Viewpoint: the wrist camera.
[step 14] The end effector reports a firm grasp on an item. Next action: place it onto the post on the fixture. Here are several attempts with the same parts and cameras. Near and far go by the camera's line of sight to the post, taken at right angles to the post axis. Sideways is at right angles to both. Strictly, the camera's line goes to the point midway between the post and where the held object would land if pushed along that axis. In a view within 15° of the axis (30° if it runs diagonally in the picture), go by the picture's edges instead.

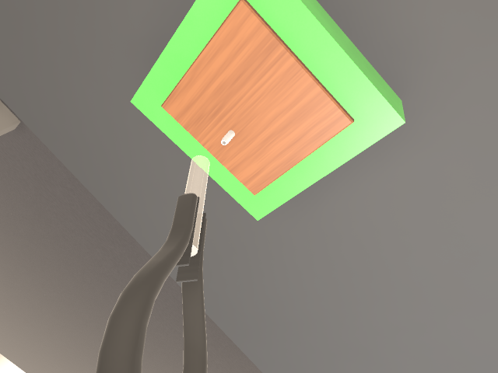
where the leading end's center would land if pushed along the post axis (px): (222, 136)

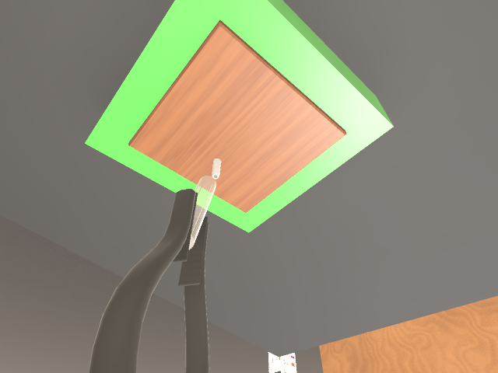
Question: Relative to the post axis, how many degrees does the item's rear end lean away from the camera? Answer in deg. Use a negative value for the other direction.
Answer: -18
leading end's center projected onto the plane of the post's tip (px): (208, 178)

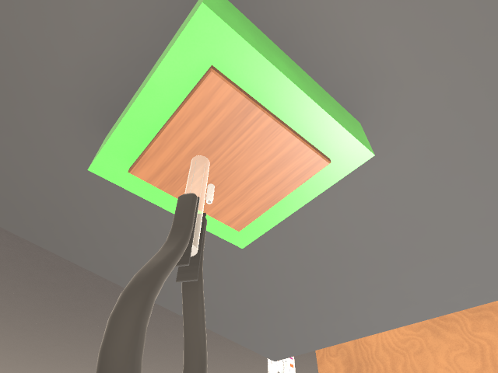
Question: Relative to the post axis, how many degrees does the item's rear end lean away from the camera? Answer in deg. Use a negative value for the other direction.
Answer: 0
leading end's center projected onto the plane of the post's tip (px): (201, 159)

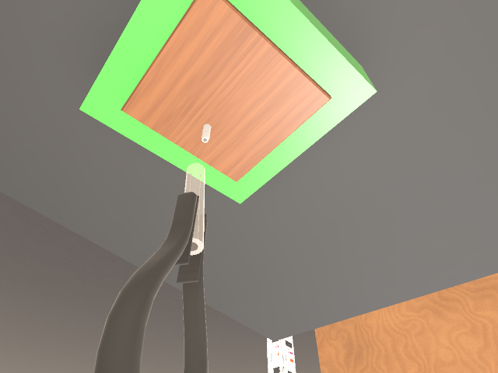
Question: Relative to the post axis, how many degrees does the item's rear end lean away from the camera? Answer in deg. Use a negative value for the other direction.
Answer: -8
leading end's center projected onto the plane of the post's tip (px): (200, 145)

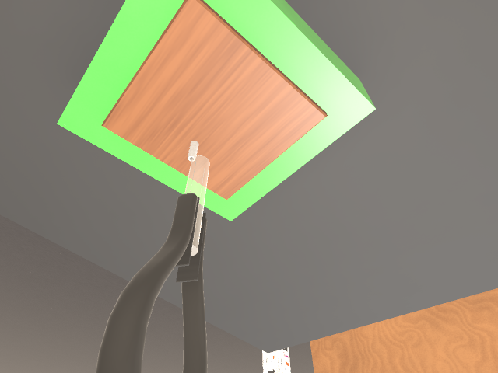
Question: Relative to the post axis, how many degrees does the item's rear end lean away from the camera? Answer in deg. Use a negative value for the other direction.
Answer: 0
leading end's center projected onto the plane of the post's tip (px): (201, 157)

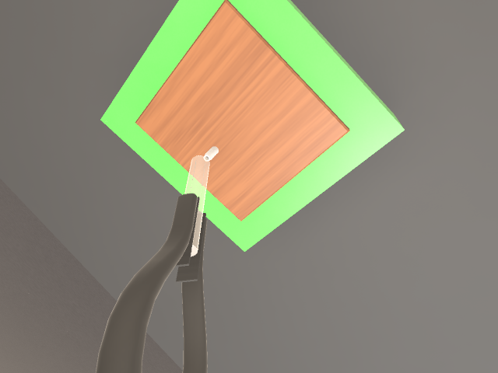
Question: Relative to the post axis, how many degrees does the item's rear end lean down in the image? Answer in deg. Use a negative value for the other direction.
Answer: 17
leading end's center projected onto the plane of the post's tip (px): (204, 158)

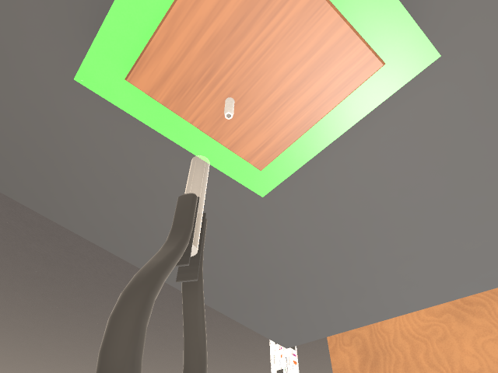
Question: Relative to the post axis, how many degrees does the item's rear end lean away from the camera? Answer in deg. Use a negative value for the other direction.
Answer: 0
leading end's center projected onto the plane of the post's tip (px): (200, 161)

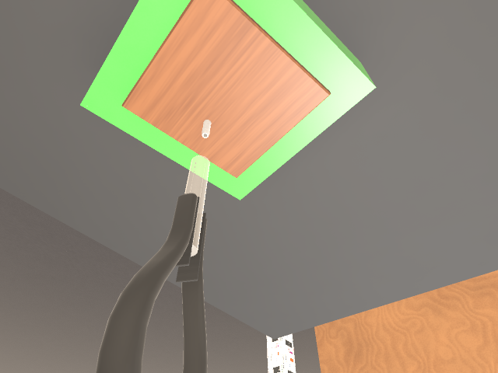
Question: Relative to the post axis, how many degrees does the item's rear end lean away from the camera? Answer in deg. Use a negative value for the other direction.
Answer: 0
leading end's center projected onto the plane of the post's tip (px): (205, 135)
